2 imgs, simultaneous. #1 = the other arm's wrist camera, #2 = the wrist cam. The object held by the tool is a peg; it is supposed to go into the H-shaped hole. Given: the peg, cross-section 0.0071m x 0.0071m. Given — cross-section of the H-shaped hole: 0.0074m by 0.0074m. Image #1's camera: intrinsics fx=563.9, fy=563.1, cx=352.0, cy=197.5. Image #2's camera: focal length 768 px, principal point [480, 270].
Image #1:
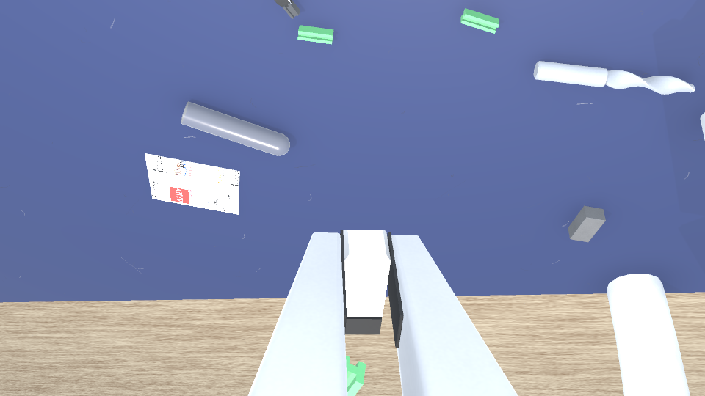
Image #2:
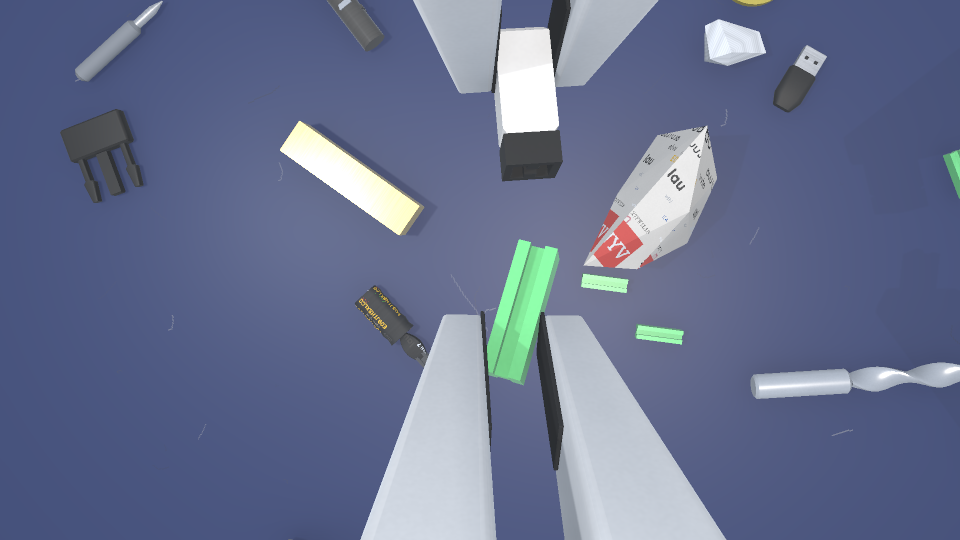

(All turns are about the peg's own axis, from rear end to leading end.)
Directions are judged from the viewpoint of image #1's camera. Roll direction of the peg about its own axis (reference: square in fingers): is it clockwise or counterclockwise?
clockwise
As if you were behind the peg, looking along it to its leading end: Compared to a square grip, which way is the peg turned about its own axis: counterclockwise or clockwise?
counterclockwise
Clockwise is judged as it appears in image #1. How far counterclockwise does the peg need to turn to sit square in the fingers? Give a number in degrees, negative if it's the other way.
12
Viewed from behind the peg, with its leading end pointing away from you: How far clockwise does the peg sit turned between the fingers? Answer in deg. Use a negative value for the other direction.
-12
